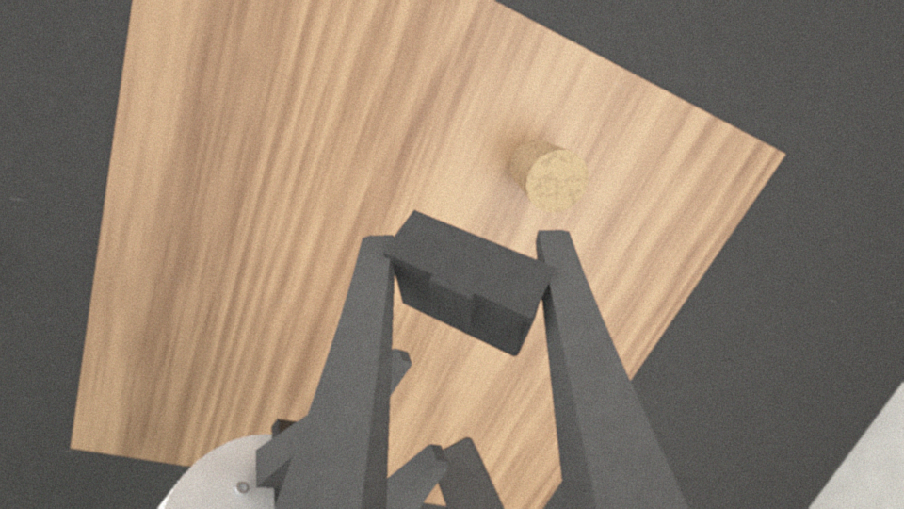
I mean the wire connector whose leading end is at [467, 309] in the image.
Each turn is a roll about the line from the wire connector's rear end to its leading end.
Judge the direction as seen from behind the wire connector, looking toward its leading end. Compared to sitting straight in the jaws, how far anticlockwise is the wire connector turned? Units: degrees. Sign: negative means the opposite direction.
-29
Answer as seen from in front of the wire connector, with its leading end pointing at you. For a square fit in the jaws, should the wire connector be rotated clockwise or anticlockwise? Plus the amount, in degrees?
29 deg clockwise
